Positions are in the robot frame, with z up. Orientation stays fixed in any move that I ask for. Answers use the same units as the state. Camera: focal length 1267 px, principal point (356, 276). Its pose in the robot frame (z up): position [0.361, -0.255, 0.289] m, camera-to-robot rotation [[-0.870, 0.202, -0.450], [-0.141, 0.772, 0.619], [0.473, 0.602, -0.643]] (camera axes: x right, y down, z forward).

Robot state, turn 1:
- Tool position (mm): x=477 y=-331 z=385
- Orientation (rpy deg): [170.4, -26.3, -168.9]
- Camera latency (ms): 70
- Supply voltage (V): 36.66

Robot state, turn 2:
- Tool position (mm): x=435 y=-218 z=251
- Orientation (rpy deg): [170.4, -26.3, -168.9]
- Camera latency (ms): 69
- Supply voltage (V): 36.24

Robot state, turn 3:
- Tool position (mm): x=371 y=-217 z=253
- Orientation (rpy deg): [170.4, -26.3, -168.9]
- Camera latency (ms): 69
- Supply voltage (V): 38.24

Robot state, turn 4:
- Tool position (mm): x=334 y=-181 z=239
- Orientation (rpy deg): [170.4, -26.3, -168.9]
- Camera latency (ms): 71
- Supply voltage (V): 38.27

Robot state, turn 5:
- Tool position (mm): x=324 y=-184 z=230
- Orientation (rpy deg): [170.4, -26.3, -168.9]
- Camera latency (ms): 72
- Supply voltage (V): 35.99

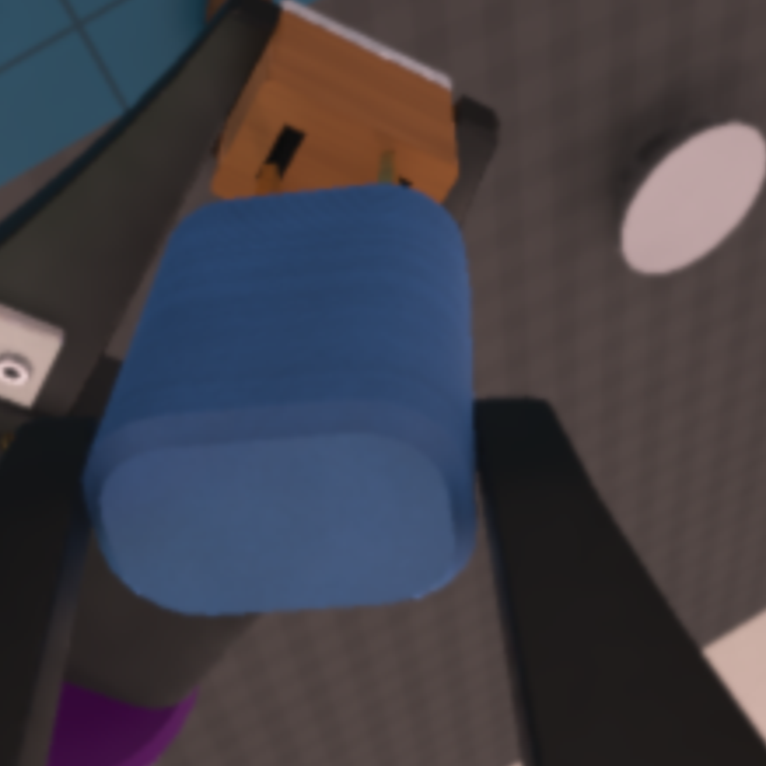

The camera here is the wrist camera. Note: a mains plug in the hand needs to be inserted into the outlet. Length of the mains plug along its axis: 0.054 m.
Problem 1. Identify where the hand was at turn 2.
x=435 y=-218 z=251
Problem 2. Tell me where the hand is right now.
x=324 y=-184 z=230
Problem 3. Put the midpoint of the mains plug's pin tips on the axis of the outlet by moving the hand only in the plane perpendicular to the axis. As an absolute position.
x=324 y=-184 z=230
